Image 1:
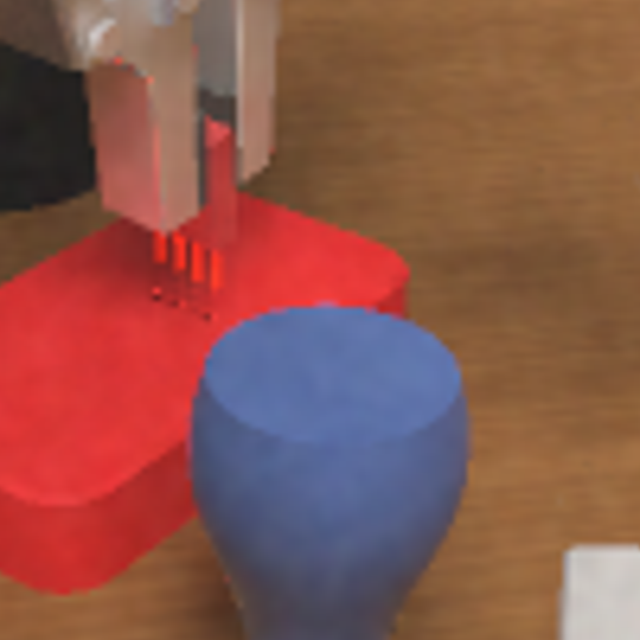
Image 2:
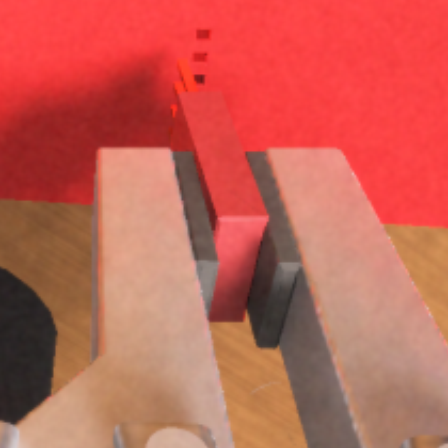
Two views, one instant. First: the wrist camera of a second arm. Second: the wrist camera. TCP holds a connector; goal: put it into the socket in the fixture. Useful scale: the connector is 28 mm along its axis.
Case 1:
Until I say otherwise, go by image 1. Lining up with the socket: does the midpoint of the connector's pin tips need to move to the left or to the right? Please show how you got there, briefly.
Tip at x=189, y=273, socket at x=183, y=306
Gap along the axis ≈ 4.2 mm
Pushed straight in, it lands at x=189, y=297
Its miss has a component of 5.8 px to the right
Scale that way ≈ 6.57 px/mm
Offset = 5.8 / 6.57 = 0.9 mm
Final answer: Left

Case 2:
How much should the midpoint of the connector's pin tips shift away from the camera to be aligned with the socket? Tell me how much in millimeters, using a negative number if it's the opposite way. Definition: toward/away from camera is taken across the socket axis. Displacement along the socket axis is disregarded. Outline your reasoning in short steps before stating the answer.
Image 1: tip at x=189, y=273, socket at x=183, y=306
Image 2: tip at x=176, y=97, socket at x=198, y=69
Let g be the gap along the axis, d the offset away from image 1's camera, and s the offset to the right in image 1
s ≈ 0.9 mm
In image 1 it looks 5.0 mm out along the axis: 0.86 g + 0.52 d = 5.0
In image 2 it looks -2.7 mm across the axis (right is positive): -0.87 d - 0.49 s = -2.7
Solving: g = 4.2 mm, d = 2.6 mm
Final answer: -2.6

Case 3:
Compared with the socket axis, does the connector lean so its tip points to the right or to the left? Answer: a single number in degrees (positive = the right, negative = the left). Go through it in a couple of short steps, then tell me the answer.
Tip at x=189, y=273
10 mm back along its center line: x=187, y=220
If it were straight, that would be at x=189, y=215
The difference has a component of 2.5 px to the left
At about 6.76 px/mm, that's 2.5 / 6.76 = 0.4 mm
Its rear end leans asin(0.4 / 10) = 2° that way, so its tip points to the right
Final answer: +2

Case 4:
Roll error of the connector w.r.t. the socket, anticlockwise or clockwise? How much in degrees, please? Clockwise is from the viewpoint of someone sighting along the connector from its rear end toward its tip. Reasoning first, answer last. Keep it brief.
Across its tip, its midline runs from x=160, y=259 to x=218, y=288
Matched to the socket, that would run from x=160, y=259 to x=219, y=287
So it's rolled about 1° clockwise
Final answer: Clockwise, 1°

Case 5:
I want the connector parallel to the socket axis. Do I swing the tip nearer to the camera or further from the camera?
Nearer
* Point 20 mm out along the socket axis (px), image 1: x=183, y=188
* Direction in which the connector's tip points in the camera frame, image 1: [0.04, 0.73, 0.68]
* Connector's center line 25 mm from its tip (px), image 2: x=225, y=251
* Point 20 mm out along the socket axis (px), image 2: x=210, y=188
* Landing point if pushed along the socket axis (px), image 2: x=175, y=74
